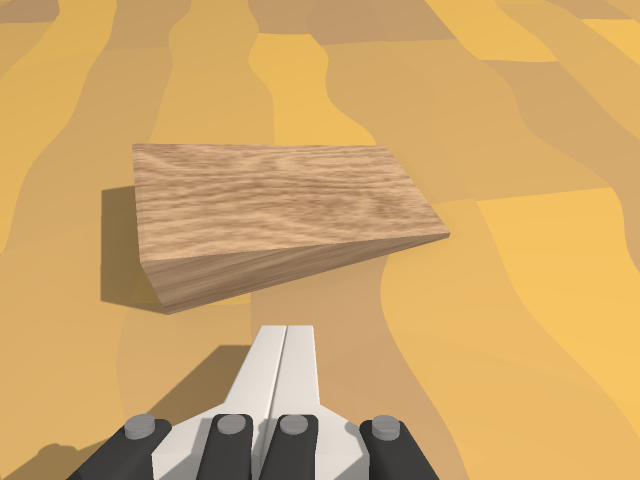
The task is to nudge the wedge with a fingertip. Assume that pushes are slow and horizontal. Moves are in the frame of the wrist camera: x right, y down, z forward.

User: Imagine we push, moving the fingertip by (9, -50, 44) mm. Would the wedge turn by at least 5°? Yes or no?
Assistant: Yes

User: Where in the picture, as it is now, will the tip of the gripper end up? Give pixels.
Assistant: (318, 191)

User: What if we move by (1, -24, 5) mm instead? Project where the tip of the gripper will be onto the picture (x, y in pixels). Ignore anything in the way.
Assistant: (291, 263)

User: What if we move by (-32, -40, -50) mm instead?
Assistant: (65, 181)
